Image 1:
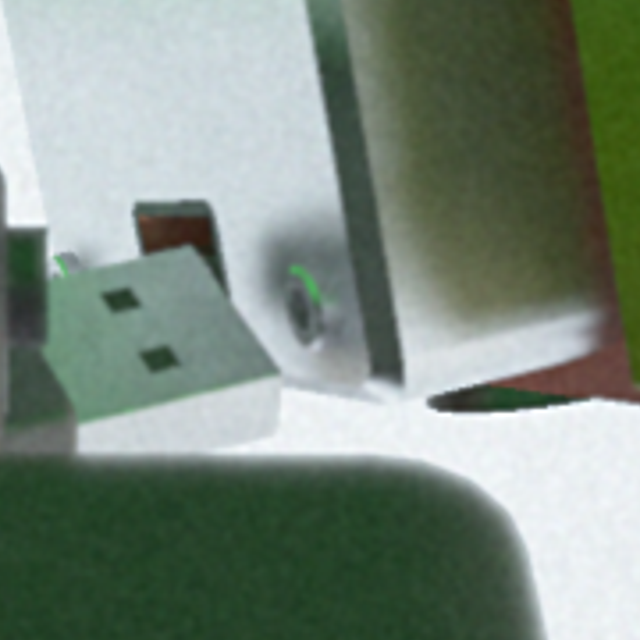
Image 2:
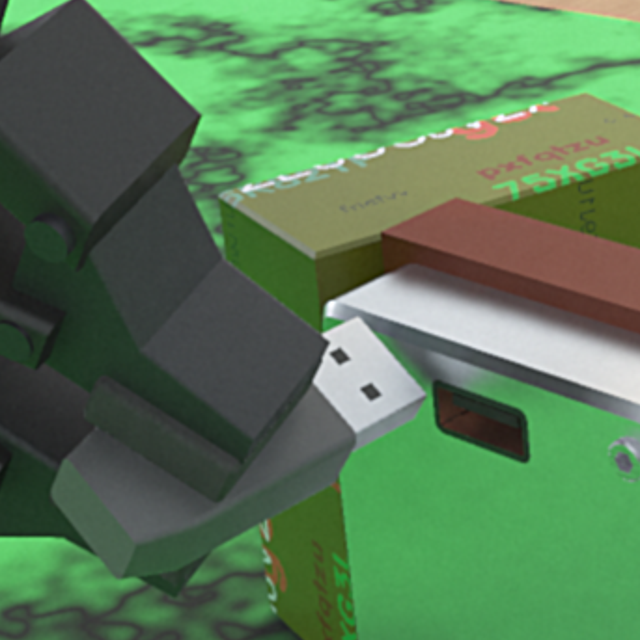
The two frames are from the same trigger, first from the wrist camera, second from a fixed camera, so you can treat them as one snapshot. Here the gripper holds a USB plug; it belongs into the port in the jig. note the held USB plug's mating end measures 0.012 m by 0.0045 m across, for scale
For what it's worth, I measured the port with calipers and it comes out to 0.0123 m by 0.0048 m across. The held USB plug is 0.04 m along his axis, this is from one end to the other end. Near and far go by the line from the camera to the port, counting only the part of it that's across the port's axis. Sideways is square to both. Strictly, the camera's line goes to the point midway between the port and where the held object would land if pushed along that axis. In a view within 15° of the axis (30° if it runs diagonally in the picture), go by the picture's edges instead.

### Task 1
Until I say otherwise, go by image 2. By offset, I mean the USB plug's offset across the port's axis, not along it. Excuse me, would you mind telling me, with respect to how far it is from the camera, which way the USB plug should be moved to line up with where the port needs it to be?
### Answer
Nearer the camera
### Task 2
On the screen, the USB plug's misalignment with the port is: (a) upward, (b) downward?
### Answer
(a) upward
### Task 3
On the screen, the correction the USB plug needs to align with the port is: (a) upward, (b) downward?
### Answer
(b) downward
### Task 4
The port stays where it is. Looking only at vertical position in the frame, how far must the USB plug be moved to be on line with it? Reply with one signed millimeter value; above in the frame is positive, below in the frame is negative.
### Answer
-10 mm
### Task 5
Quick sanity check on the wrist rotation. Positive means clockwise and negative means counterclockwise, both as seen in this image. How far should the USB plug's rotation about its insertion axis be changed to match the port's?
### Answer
-35°
